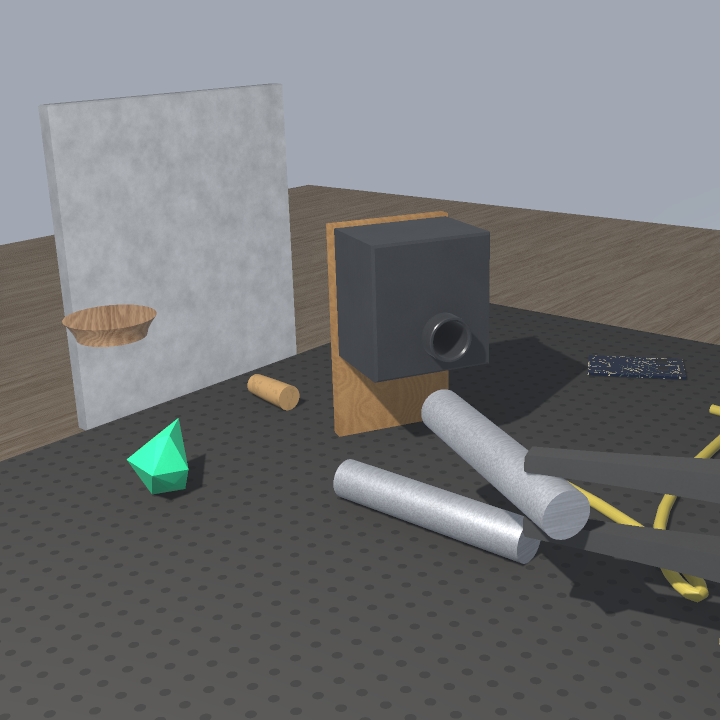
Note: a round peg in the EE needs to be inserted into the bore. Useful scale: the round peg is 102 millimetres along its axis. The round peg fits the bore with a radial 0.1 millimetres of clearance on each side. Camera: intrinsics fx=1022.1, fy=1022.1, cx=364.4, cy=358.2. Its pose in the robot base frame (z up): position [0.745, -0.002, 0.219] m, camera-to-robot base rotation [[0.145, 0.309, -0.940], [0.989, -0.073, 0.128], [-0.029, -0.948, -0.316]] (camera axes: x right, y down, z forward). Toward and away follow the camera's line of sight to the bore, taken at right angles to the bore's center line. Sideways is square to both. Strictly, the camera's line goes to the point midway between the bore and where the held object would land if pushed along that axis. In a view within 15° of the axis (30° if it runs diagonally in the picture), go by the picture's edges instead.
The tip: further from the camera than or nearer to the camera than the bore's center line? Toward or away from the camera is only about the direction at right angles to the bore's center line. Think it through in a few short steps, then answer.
Tip at [441, 409], bore at [451, 340]
Gap along the axis ≈ 59.6 mm
Pushed straight in, it lands at [385, 369]
Its miss has a component of 39.6 px nearer to the camera
Scale that way ≈ 1.76 px/mm
Offset = 39.6 / 1.76 = 22.5 mm
Answer: nearer
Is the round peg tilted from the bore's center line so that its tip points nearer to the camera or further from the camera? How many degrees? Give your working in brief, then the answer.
If it were straight, the round peg would be seen about 34° from end-on
It's seen about 33° from end-on
Its tail end leans 34 - 33 = 1° nearer to the camera, so its tip points further from the camera
Answer: 1° further
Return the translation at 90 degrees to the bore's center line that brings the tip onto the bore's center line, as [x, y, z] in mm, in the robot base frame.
[-9.0, 34.7, 9.6]
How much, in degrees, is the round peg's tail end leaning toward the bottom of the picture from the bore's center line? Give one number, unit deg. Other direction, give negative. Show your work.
Tip at [441, 409]
50 mm back along its center line: [495, 455]
If it were straight, that would be at [499, 451]
The difference has a component of 5.4 px toward the bottom of the picture
At about 2.57 px/mm, that's 5.4 / 2.57 = 2.1 mm
Its tail end leans asin(2.1 / 50) = 2° that way, so its tip points toward the top of the picture
Answer: 2
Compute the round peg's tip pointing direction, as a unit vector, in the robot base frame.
[-0.98, -0.22, 0.03]
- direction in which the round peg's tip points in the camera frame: [-0.36, -0.31, 0.88]
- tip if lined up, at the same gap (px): [513, 375]
